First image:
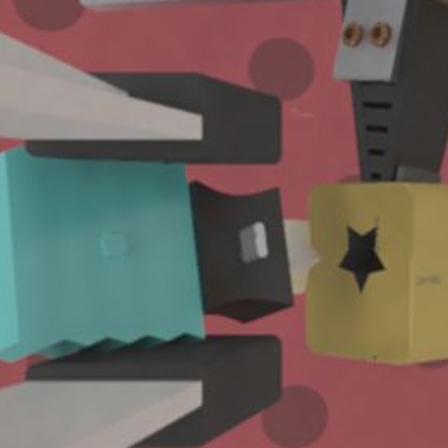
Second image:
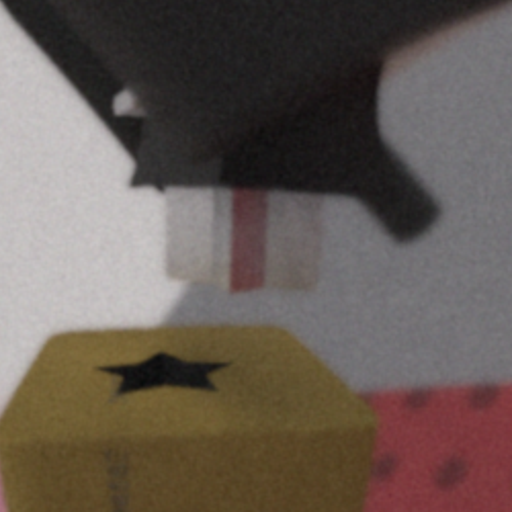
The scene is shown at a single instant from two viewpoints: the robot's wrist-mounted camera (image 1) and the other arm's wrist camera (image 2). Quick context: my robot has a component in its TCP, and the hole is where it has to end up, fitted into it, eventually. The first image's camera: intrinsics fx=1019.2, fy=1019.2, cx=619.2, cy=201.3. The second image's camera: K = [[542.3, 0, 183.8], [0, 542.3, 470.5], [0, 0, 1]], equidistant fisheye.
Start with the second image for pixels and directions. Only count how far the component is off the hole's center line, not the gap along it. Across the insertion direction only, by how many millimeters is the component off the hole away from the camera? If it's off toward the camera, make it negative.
+1 mm
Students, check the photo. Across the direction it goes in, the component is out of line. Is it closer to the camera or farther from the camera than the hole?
Farther
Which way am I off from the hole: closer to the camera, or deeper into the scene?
Deeper into the scene.
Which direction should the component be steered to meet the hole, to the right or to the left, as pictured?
It should be steered to the left.
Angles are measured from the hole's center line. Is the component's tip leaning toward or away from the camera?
It's leaning away from the camera.
